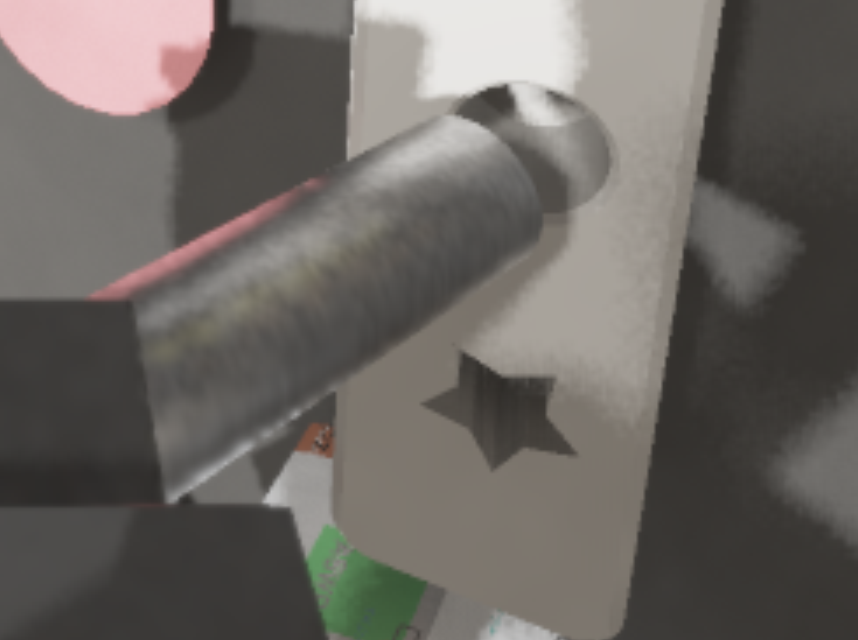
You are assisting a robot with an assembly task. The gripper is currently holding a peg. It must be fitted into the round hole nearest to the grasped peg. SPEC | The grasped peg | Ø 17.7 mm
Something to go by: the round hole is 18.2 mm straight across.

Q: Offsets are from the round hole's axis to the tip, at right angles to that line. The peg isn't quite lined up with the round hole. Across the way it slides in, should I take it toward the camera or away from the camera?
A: away

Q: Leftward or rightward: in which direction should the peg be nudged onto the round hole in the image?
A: Rightward

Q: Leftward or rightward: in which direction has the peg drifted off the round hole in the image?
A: Leftward

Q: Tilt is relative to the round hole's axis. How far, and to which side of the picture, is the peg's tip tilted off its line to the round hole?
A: 28° to the right

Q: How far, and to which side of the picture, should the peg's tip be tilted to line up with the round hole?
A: 28° to the left
